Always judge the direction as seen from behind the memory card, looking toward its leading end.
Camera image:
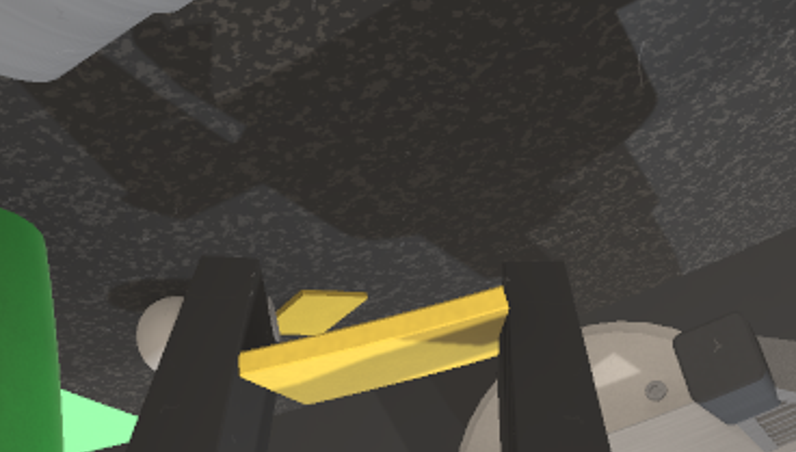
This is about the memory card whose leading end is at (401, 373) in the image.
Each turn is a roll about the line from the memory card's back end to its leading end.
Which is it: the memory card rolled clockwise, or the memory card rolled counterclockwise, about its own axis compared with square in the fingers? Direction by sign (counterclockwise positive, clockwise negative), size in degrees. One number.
+15.6
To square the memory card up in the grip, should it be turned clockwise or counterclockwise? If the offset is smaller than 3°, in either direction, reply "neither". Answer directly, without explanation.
Clockwise
